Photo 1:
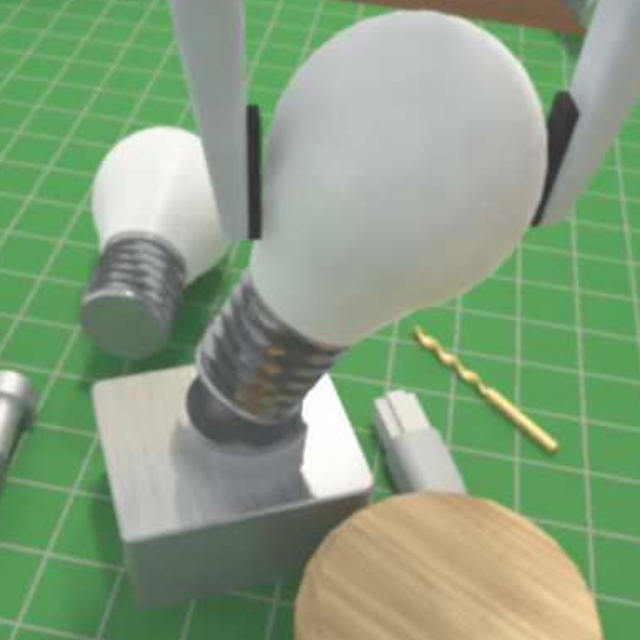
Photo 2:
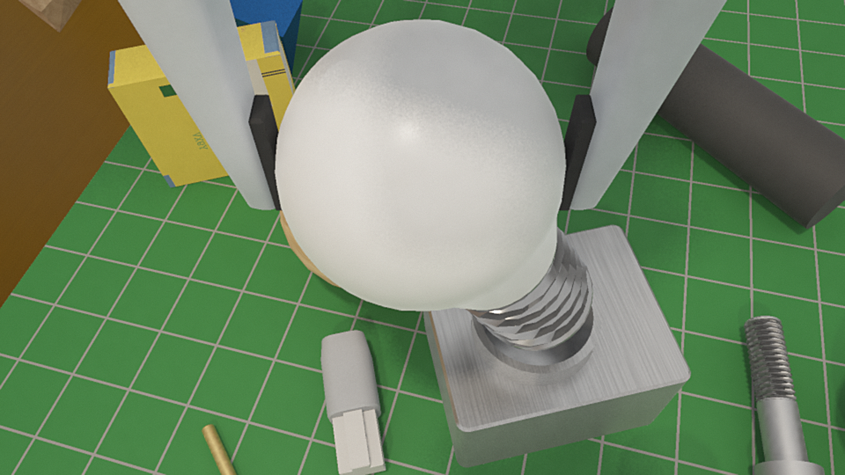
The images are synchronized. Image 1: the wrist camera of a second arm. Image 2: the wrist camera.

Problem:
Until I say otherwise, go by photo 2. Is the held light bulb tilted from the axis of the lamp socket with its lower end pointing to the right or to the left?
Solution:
right
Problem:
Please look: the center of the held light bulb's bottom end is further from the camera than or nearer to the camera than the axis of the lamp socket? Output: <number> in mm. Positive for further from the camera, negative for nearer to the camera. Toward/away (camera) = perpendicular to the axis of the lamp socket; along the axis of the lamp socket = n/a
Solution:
-0.3
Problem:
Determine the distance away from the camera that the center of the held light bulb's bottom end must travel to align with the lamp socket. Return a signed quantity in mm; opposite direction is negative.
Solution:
0.3
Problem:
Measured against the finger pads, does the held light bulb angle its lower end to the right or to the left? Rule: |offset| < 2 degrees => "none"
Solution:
right
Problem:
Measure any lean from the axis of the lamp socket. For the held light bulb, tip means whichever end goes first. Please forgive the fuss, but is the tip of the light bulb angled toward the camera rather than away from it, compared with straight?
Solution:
No
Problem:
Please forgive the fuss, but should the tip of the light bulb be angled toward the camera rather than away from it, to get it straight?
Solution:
Yes
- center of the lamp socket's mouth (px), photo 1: (244, 401)
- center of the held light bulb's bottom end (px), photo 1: (246, 379)
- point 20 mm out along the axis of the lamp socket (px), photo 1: (247, 337)
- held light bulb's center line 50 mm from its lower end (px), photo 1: (383, 194)
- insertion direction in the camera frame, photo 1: [-0.04, 0.58, 0.82]
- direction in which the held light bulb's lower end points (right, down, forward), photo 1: [-0.48, 0.55, 0.68]
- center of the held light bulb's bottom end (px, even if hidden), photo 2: (539, 299)
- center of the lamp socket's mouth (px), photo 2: (536, 312)
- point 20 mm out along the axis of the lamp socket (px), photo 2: (545, 269)
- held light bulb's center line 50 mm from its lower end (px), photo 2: (434, 184)
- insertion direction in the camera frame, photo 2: [0.05, 0.55, 0.83]
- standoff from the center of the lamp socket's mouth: 7.2 mm
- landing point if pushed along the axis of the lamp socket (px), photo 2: (536, 313)
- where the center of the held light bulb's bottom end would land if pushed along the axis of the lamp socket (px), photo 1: (245, 401)
